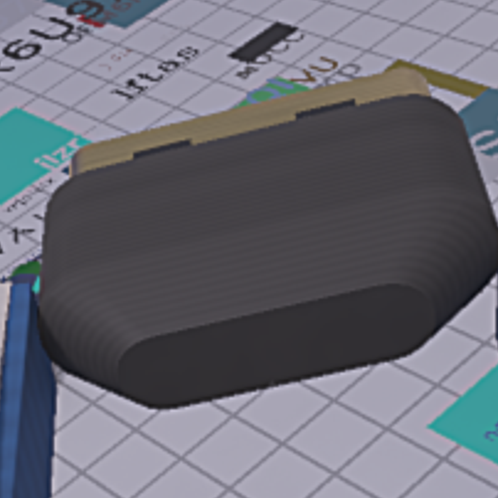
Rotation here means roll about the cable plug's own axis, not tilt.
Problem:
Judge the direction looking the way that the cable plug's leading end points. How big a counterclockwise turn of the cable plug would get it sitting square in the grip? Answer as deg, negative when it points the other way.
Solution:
-7

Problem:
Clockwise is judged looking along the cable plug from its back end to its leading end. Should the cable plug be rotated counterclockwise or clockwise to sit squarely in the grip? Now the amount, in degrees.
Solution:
7° clockwise

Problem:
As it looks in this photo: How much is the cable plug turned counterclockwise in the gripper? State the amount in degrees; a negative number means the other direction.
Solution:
7

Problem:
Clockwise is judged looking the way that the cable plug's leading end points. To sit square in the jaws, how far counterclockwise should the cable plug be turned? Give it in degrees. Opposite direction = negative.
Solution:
-7
